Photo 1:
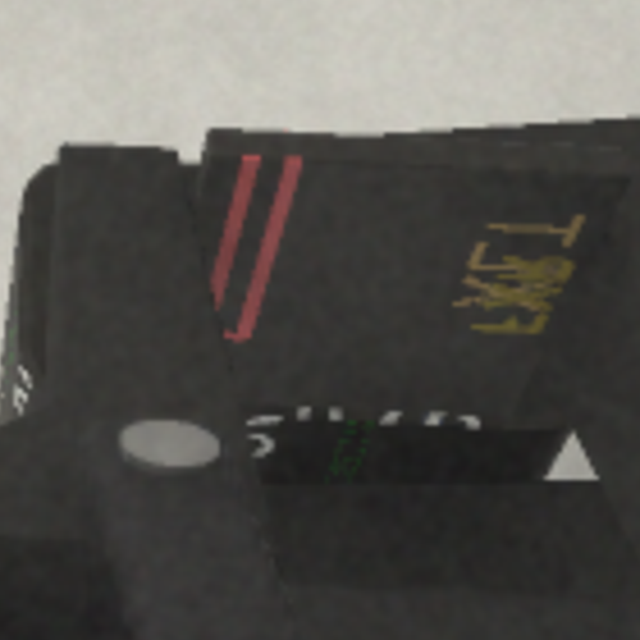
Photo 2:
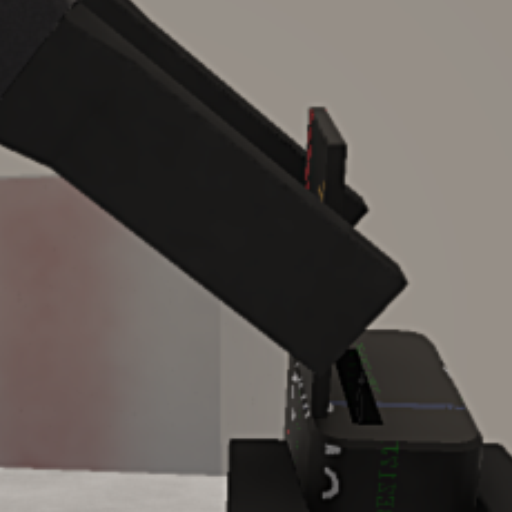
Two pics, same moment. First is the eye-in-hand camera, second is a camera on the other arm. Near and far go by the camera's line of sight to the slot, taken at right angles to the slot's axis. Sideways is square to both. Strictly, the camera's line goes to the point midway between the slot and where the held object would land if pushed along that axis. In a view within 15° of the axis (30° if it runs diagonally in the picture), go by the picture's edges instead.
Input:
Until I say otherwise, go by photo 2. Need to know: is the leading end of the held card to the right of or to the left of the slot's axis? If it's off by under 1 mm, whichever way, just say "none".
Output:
left

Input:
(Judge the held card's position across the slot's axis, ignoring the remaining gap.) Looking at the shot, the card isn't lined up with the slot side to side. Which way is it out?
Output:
Left
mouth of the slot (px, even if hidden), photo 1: [331, 323]
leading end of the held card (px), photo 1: [328, 395]
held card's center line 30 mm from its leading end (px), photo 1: [412, 169]
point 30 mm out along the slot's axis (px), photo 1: [413, 90]
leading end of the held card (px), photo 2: [310, 379]
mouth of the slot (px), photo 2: [355, 383]
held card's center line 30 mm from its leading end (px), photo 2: [325, 140]
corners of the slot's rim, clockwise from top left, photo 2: [330, 347], [356, 348], [384, 425], [352, 424]
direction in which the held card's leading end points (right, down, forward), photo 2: [0.00, 0.94, 0.34]
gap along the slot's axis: 0 mm
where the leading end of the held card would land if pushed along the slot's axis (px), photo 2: [310, 380]
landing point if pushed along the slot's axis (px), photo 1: [328, 396]
